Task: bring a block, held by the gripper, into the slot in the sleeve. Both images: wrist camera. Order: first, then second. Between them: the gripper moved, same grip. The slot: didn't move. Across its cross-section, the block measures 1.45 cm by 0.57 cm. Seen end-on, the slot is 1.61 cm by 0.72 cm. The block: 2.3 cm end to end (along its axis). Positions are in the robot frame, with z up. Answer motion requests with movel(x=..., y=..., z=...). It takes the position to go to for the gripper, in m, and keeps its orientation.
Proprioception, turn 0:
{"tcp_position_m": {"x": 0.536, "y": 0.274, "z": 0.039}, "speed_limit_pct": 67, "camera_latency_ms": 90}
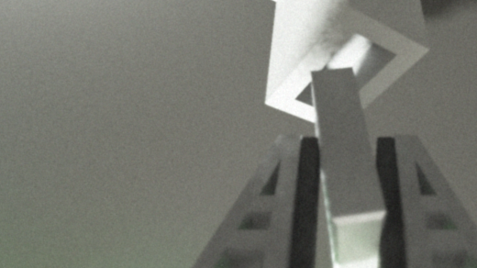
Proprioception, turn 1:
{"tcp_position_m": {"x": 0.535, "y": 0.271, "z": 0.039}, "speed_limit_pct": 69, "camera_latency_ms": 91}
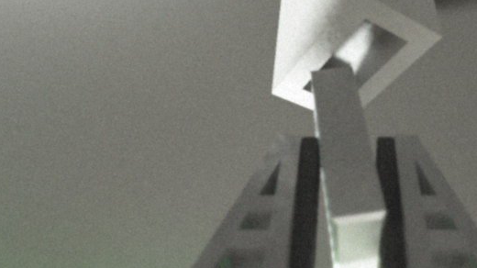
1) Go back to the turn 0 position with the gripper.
movel(x=0.536, y=0.274, z=0.039)
